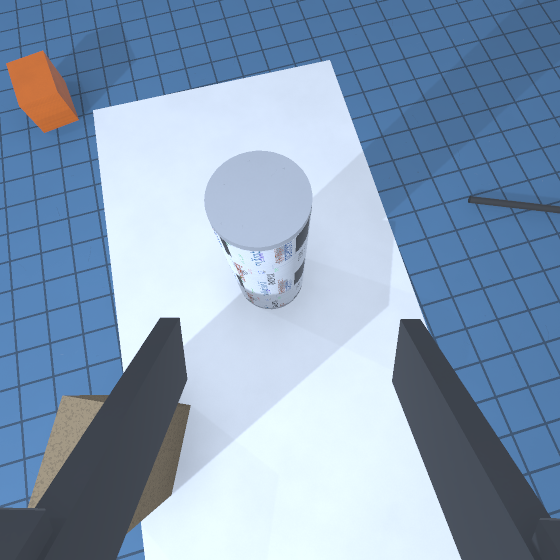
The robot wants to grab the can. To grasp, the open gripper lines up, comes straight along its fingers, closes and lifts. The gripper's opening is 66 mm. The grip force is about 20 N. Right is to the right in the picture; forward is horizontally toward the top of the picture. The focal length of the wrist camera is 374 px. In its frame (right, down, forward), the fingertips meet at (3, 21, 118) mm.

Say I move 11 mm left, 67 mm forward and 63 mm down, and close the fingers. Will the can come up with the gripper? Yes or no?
Yes

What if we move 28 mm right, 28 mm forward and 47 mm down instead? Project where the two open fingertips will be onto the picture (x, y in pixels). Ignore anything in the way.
(278, 297) and (424, 298)

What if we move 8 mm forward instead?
(186, 322) and (392, 323)

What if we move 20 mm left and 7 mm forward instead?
(125, 326) and (330, 328)

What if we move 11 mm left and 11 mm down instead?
(162, 350) and (354, 352)

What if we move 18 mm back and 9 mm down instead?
(187, 407) and (392, 410)

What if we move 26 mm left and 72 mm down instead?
(171, 364) and (303, 365)

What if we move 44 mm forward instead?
(194, 220) and (383, 219)

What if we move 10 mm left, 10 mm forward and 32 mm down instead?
(184, 332) and (346, 333)
